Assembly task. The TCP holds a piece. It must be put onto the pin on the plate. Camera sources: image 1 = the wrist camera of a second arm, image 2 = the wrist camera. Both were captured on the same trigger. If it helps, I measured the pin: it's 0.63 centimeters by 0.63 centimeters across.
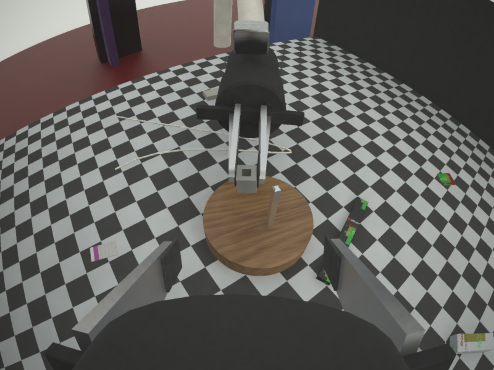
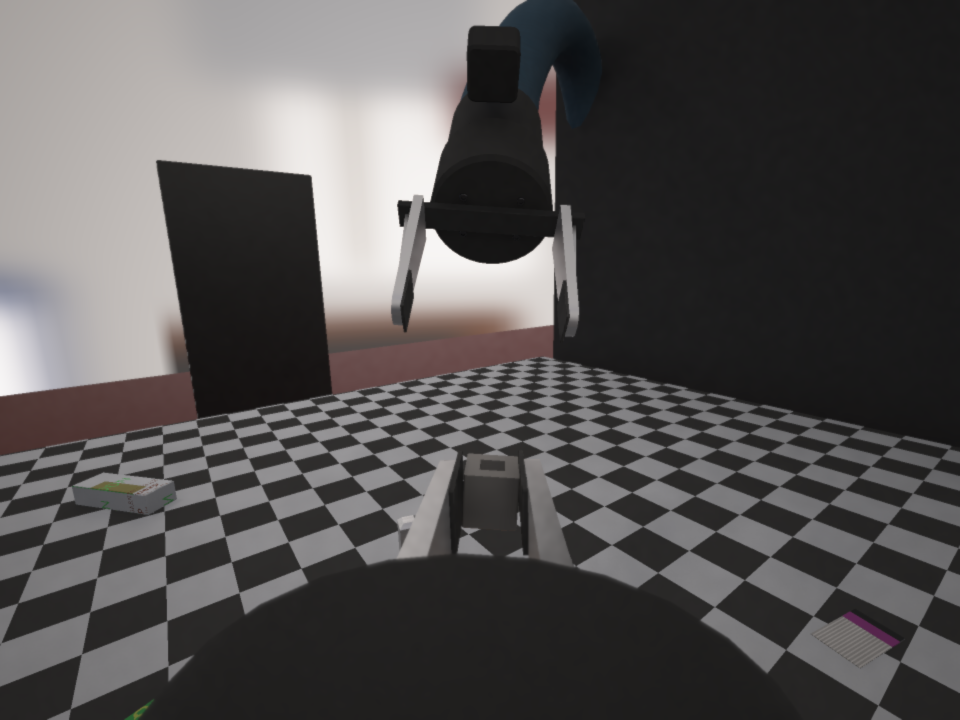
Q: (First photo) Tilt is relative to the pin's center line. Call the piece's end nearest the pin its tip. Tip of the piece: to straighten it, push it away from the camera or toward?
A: Toward

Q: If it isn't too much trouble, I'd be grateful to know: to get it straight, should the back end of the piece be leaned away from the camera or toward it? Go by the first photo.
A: Away

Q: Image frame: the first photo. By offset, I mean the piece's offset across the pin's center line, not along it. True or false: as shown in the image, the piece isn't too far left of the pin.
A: False

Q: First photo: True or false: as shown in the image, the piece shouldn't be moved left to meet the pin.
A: True

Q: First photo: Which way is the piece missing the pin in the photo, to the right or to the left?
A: It's missing it to the left.

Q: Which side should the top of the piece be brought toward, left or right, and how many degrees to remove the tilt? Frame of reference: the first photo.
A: Right, 4°

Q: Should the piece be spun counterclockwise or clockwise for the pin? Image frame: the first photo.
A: Counterclockwise

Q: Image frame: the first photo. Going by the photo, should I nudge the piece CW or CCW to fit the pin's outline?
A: Nudge it 21° CCW.

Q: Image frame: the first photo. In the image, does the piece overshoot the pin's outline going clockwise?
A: Yes.
